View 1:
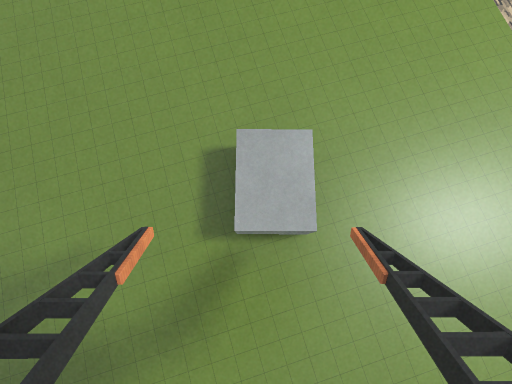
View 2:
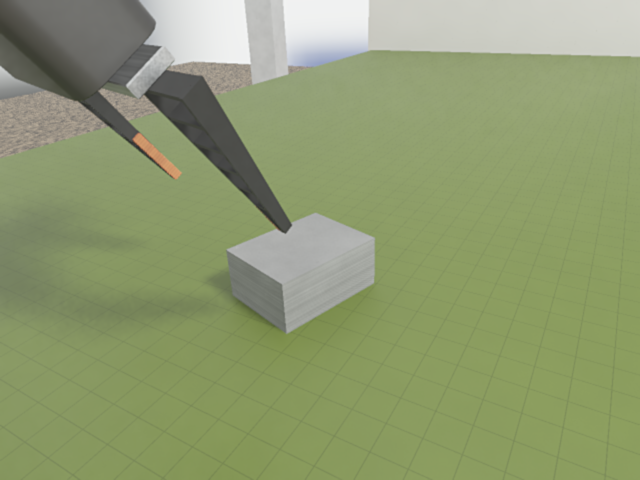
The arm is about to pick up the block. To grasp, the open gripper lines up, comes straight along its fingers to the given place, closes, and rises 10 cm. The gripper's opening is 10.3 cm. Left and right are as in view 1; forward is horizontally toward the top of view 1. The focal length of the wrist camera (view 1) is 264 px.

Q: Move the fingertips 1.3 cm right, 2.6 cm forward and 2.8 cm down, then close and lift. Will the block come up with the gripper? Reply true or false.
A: false

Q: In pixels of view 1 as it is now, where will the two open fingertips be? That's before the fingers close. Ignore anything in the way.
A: [193, 194] and [352, 195]
